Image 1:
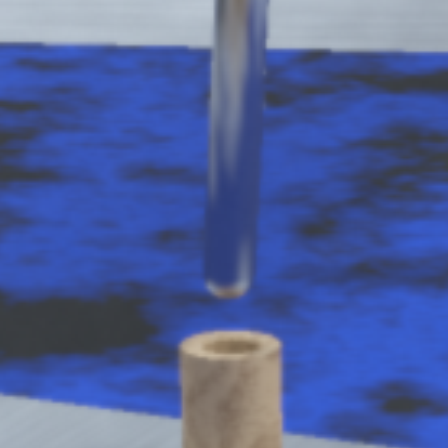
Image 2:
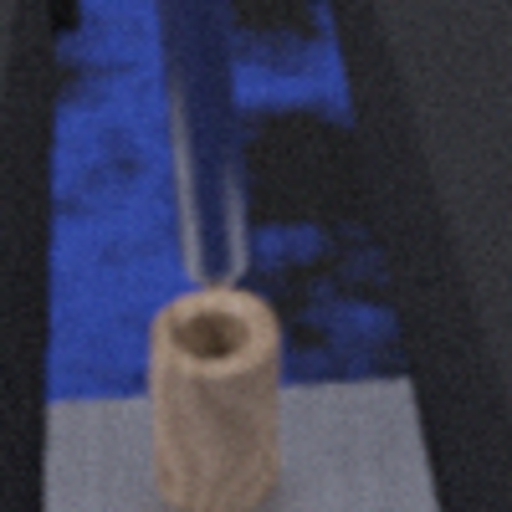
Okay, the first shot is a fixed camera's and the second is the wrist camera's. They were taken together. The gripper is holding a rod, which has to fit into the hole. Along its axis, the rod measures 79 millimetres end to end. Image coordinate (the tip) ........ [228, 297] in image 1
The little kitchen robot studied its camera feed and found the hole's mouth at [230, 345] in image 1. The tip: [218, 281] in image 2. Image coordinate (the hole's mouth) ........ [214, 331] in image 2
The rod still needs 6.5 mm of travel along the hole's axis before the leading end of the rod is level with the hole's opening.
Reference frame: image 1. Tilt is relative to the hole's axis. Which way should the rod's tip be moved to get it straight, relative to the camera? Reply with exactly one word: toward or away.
toward
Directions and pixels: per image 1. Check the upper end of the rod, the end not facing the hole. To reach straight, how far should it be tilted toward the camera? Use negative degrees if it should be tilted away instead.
-2°
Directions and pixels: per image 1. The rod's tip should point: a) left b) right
b
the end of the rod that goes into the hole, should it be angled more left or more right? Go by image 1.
right
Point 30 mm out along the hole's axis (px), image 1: [228, 128]
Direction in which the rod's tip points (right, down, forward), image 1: [-0.04, 0.99, 0.16]
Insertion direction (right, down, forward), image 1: [0.01, 0.99, 0.13]
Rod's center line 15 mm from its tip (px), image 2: [206, 155]
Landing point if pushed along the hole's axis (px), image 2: [219, 334]
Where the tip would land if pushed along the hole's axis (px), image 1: [228, 343]
